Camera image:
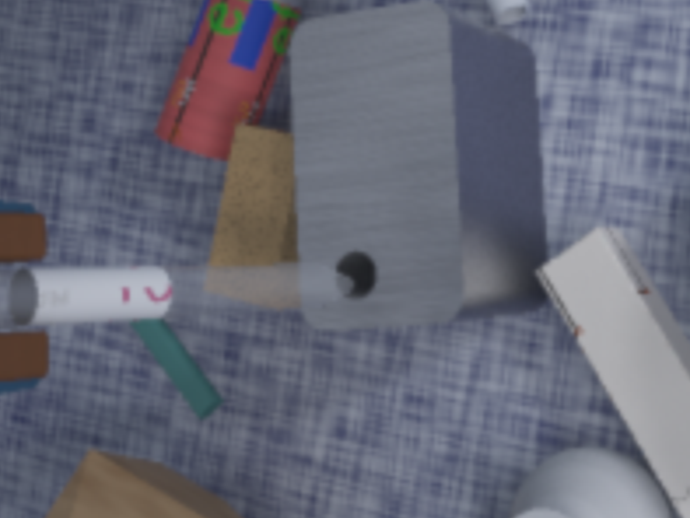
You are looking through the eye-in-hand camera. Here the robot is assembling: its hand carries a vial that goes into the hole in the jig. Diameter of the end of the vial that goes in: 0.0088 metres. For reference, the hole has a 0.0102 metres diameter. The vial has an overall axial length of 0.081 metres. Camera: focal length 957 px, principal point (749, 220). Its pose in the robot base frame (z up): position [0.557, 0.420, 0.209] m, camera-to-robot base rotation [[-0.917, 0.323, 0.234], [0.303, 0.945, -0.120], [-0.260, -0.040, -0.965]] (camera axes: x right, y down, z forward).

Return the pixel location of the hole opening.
(355, 275)
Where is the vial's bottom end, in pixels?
(350, 285)
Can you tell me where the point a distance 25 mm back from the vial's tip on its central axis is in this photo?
(237, 289)
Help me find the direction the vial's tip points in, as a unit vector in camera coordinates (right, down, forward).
[0.47, 0.03, 0.88]
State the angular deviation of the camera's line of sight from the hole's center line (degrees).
37 degrees
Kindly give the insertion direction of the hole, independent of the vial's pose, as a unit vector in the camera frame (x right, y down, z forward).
[0.26, 0.04, 0.96]
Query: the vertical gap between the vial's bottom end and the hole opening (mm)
0.4 mm
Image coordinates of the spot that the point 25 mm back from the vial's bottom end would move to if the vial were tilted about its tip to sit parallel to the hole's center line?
(260, 288)
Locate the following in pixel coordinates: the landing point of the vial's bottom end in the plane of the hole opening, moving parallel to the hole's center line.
(351, 285)
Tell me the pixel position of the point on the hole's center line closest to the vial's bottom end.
(354, 275)
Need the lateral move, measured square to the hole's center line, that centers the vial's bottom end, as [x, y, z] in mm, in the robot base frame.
[-1.5, -1.7, 0.0]
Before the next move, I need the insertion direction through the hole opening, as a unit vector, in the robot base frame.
[0.00, 0.00, -1.00]
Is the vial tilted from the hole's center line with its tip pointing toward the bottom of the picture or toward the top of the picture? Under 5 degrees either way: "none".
none
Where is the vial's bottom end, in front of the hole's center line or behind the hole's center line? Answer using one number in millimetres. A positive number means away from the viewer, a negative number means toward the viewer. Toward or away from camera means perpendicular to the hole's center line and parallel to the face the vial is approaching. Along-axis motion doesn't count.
1.0
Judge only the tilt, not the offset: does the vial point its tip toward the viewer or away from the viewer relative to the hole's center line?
toward
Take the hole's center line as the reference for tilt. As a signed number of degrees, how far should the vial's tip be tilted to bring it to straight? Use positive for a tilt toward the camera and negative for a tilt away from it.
-13°
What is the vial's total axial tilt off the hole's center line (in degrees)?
13 degrees
